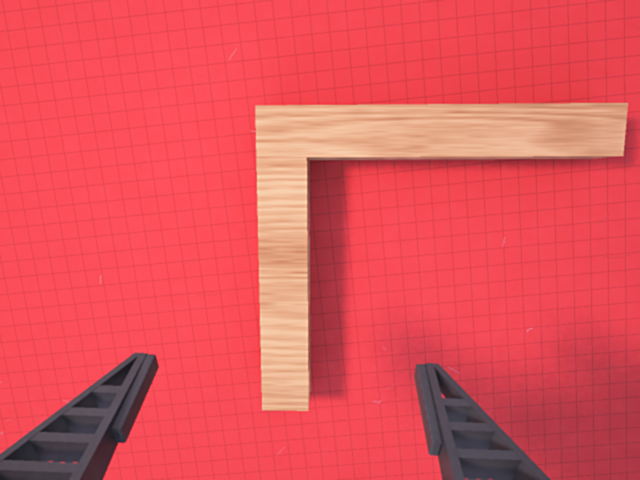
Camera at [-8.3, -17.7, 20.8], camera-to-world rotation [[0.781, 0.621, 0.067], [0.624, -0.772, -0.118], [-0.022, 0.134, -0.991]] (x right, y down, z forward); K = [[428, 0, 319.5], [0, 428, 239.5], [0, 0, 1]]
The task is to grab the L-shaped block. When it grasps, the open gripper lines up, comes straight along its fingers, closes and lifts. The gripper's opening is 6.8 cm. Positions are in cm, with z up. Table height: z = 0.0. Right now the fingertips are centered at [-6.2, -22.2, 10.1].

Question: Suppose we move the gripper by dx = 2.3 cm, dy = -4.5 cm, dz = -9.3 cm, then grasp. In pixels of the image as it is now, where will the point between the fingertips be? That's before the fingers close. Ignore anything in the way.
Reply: [286, 379]

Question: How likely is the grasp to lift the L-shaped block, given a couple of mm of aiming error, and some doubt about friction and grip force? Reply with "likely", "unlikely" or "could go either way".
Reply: likely

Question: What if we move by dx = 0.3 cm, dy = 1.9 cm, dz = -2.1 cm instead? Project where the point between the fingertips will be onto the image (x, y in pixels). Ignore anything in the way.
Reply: [338, 295]

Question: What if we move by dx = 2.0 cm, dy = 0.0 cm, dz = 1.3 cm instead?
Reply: [347, 439]
